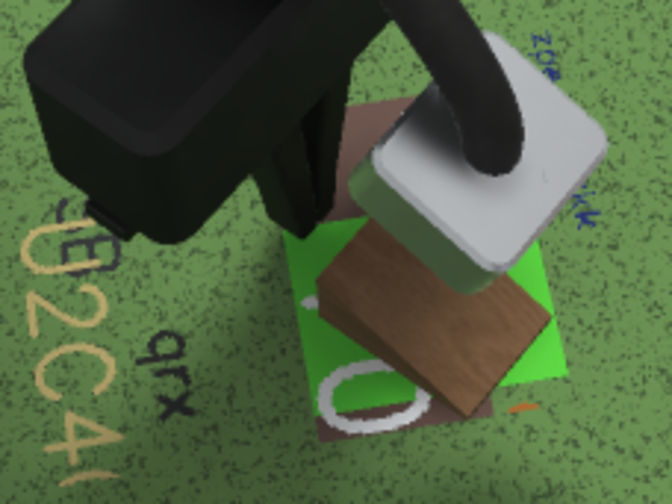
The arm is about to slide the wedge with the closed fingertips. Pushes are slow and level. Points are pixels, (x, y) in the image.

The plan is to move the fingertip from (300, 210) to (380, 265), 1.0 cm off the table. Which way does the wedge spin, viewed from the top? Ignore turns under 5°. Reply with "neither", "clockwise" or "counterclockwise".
neither
